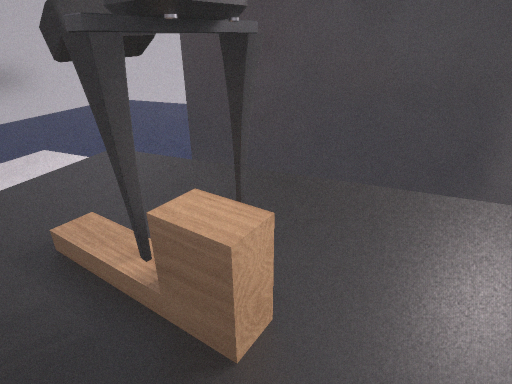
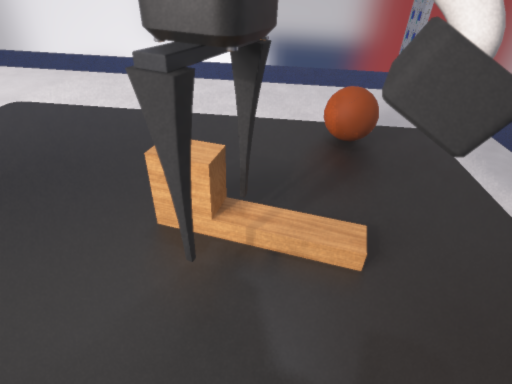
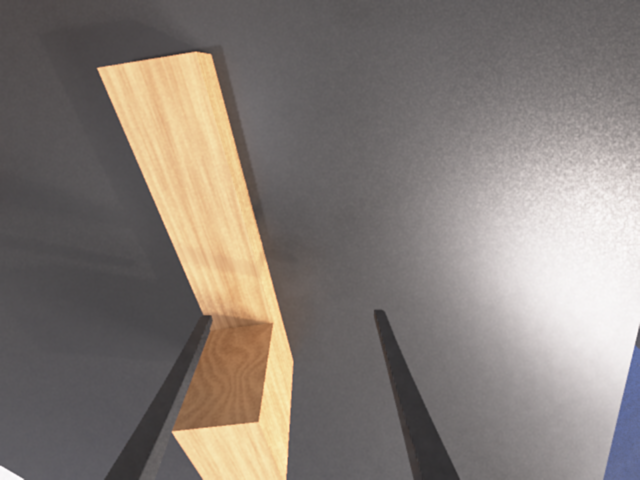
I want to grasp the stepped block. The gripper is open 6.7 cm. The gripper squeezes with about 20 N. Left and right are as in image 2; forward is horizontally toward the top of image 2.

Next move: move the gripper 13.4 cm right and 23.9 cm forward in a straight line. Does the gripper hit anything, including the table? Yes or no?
Yes
